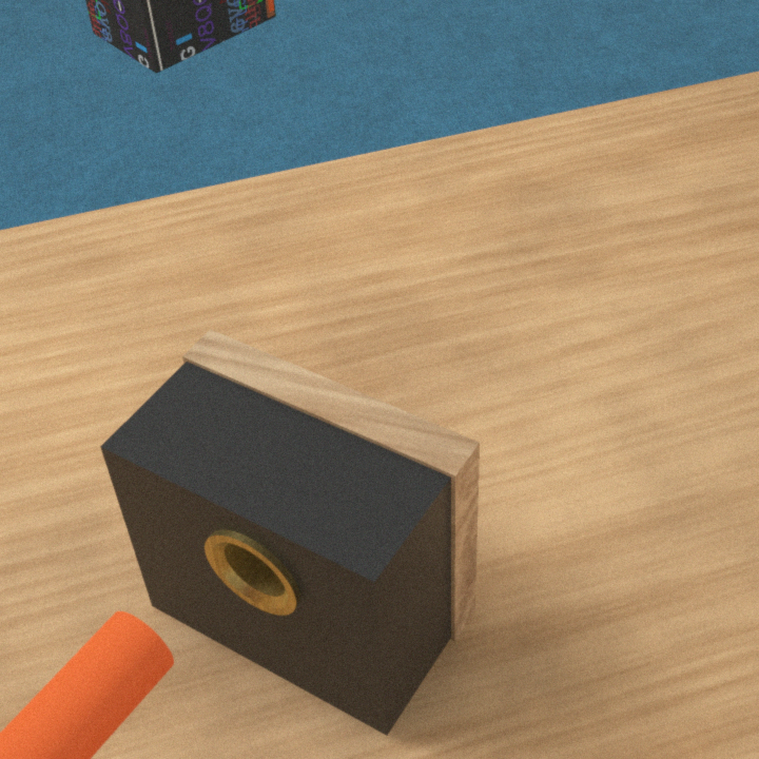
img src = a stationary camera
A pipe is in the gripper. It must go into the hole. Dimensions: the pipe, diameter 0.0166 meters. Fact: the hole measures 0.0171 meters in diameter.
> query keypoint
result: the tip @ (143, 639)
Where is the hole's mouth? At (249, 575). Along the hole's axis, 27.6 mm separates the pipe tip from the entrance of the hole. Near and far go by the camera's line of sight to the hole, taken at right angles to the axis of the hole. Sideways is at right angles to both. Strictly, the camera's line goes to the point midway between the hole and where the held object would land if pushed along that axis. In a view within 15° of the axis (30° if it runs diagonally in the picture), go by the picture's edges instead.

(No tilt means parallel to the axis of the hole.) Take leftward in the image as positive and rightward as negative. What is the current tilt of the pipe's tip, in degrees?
-2°
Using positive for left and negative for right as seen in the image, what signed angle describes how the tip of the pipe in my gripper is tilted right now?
-2°
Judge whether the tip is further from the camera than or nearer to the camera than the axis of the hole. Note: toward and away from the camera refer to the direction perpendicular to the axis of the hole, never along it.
nearer
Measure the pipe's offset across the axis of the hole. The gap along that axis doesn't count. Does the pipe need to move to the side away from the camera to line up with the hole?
Yes
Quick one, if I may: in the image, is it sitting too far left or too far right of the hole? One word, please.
left
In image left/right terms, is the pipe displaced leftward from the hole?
Yes
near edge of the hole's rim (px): (260, 563)
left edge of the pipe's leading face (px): (114, 613)
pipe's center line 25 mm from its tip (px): (59, 731)
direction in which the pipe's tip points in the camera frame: [0.55, -0.60, 0.58]
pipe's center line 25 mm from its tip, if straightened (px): (62, 734)
